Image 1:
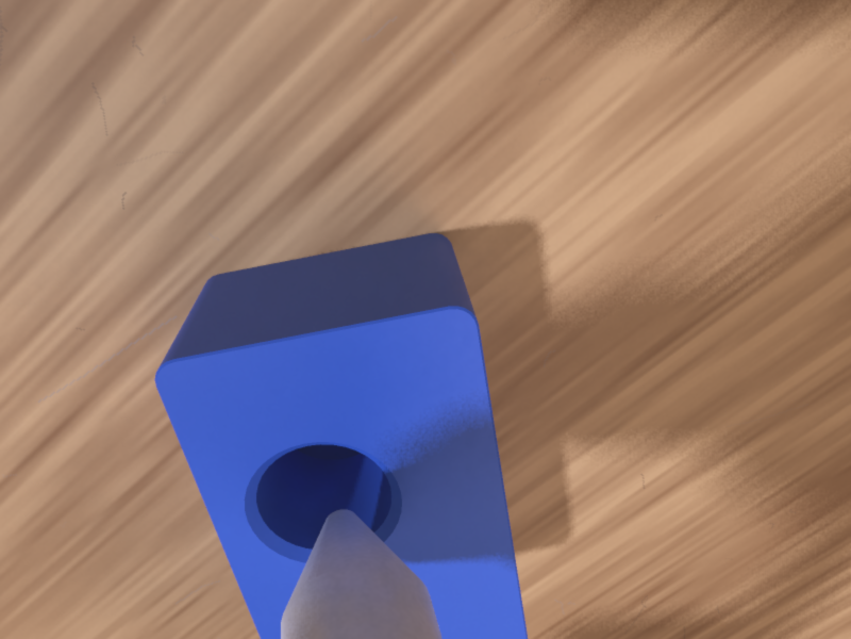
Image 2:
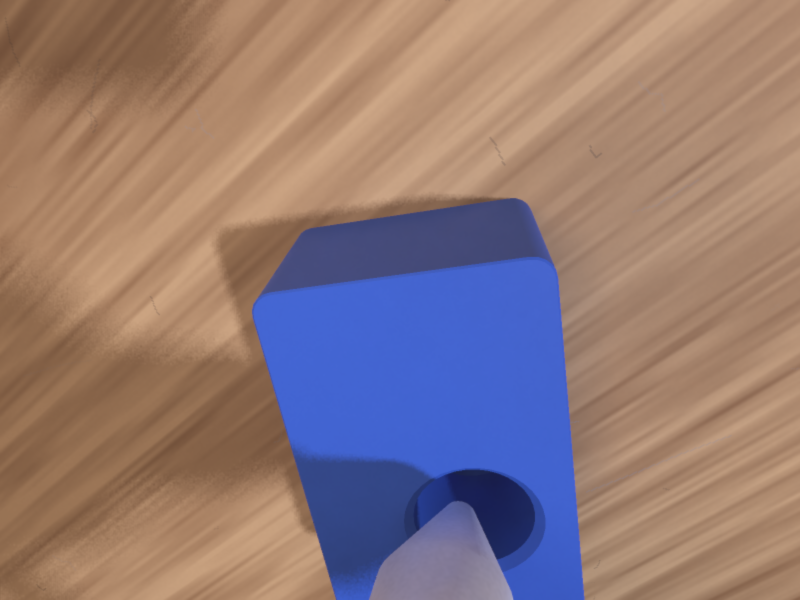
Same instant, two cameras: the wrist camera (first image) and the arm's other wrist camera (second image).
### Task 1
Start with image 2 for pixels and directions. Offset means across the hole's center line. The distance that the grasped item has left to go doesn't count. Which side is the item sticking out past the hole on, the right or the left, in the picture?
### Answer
left
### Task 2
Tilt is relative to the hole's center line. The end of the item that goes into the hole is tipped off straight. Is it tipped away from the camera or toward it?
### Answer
away
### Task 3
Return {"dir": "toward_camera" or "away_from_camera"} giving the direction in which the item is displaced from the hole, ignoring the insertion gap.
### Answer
{"dir": "toward_camera"}
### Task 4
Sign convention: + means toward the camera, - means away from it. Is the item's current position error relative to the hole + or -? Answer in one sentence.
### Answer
The error is +.
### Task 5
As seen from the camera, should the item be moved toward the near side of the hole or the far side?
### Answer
far
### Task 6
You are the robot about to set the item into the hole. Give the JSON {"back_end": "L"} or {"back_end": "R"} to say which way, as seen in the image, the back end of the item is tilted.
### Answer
{"back_end": "L"}
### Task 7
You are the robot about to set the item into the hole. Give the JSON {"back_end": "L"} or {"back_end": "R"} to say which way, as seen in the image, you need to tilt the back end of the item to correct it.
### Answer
{"back_end": "R"}
